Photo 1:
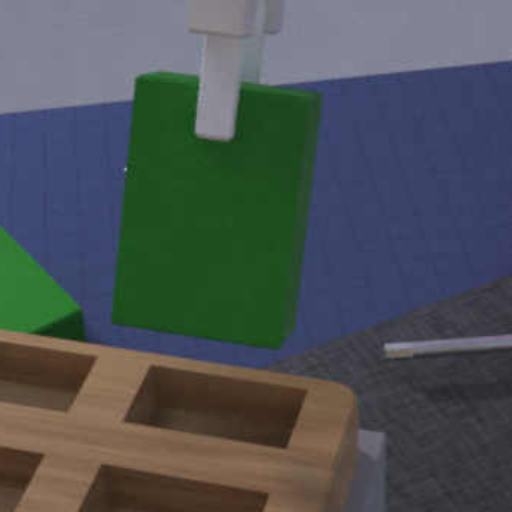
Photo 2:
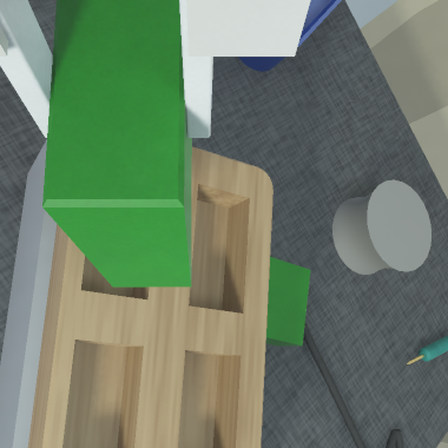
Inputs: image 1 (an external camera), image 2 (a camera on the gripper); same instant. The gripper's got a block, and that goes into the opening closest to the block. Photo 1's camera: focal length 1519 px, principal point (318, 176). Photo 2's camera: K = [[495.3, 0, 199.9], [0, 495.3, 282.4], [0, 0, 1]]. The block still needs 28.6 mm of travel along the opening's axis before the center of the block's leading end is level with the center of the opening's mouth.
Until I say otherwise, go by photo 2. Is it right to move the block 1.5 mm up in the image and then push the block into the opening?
Not yet. Swing the block's back end 28 deg right and 4 deg down in the image, pivoting on its leading end. Turn it 4 deg clockwise, as seen from its back end. Then make that move, and slide it straight in.
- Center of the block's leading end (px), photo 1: (204, 328)
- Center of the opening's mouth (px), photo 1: (216, 405)
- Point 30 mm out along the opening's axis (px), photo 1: (209, 325)
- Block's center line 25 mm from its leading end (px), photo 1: (214, 239)
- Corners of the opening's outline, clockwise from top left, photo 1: (150, 364), (308, 389), (286, 449), (122, 422)
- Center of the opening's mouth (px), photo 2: (122, 228)
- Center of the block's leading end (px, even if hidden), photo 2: (154, 212)
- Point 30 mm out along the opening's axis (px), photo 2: (156, 206)
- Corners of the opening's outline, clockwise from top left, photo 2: (96, 155), (159, 173), (148, 299), (80, 290)
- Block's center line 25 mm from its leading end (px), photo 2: (144, 178)
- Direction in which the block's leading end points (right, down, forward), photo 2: [0.00, 0.20, 0.98]
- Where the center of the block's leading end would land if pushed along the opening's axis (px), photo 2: (121, 232)
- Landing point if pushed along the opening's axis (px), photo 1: (211, 404)
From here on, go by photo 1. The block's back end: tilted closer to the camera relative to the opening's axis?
No
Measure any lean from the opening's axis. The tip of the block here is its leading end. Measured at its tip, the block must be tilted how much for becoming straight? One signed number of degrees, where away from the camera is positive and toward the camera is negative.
+27°
